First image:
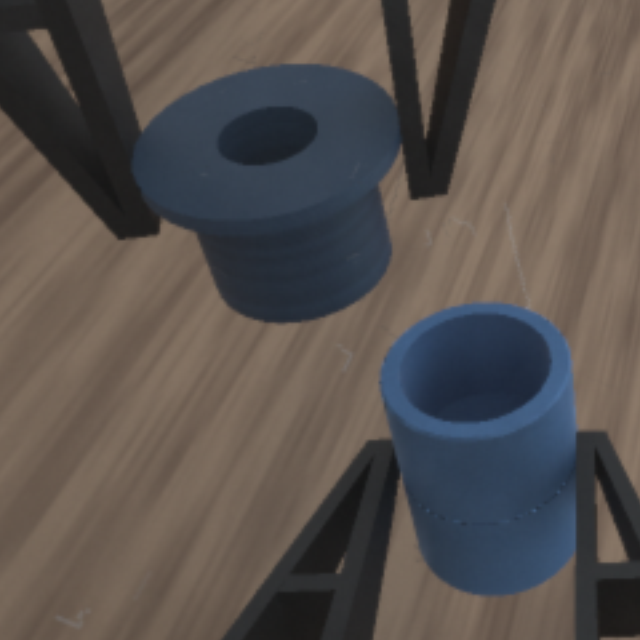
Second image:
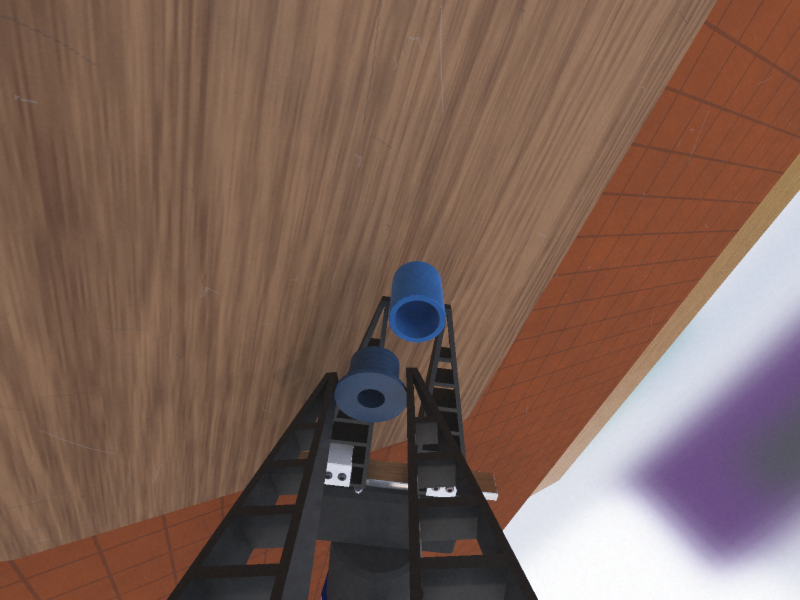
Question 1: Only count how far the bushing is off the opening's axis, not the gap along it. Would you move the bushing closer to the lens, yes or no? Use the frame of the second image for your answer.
Yes
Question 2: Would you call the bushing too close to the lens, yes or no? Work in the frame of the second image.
No
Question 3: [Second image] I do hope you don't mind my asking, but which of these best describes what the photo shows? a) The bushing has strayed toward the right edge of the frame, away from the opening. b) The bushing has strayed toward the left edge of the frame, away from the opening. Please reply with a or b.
b
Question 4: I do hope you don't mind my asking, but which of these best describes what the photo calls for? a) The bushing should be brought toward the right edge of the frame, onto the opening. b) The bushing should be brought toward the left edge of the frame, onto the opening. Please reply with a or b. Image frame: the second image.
a
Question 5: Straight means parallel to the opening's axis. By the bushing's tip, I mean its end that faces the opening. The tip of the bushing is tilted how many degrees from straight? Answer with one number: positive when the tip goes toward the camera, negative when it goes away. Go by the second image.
+4°
